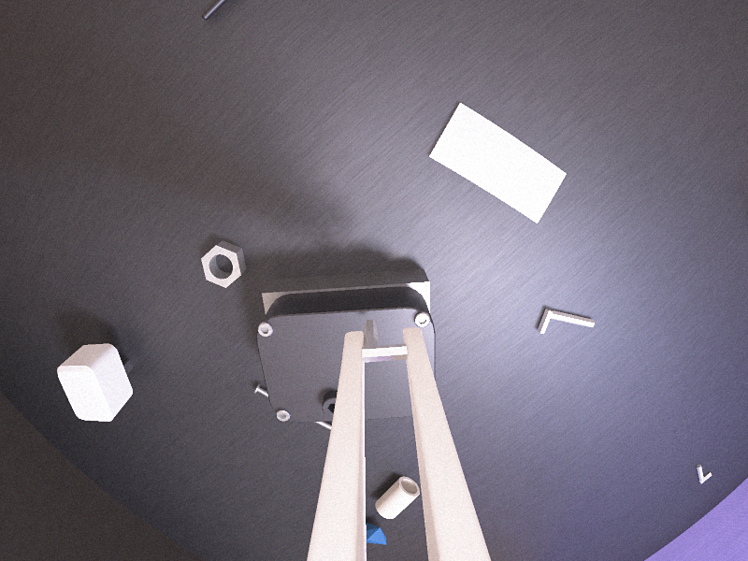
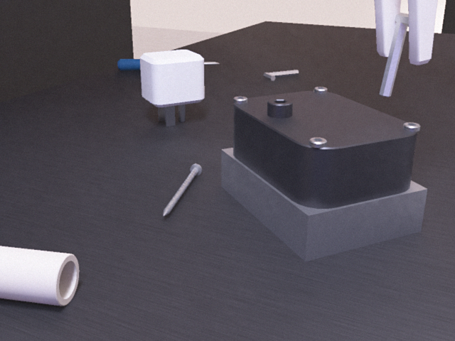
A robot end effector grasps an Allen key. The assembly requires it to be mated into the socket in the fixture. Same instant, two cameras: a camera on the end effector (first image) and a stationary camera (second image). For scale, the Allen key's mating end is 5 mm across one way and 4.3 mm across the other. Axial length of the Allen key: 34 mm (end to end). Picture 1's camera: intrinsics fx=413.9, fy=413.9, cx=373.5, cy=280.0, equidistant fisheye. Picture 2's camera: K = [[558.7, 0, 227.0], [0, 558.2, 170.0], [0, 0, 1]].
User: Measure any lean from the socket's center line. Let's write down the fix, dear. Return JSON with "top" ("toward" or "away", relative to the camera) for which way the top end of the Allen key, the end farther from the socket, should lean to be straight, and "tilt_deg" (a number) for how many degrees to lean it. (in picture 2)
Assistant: {"top": "toward", "tilt_deg": 5}

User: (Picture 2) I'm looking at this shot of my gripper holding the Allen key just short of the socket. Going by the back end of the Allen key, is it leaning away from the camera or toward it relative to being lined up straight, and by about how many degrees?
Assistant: Away from the camera, 5°

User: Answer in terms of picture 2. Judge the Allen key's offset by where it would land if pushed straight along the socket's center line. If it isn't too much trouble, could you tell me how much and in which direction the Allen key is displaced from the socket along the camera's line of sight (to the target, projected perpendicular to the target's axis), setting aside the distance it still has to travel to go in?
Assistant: 8.9 mm away from the camera

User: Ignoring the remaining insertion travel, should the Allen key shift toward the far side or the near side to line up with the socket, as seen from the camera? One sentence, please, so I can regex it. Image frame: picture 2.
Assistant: It should shift toward the near side.

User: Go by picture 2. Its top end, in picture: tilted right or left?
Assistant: right

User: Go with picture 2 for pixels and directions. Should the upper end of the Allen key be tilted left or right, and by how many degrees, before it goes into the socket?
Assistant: Left, 7 degrees
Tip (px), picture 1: [370, 324]
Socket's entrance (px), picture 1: [334, 408]
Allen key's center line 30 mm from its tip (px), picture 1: [370, 351]
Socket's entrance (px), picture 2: [280, 101]
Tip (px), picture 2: [384, 95]
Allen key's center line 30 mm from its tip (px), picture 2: [402, 24]
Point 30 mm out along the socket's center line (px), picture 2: [283, 29]
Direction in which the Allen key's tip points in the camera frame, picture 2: [-0.14, 0.93, 0.32]
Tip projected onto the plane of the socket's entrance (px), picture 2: [384, 101]
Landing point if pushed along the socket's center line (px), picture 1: [370, 322]

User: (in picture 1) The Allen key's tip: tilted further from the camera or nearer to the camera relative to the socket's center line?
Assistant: Further

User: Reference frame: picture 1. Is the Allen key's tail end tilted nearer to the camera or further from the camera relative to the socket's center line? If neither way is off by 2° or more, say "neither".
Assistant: Nearer
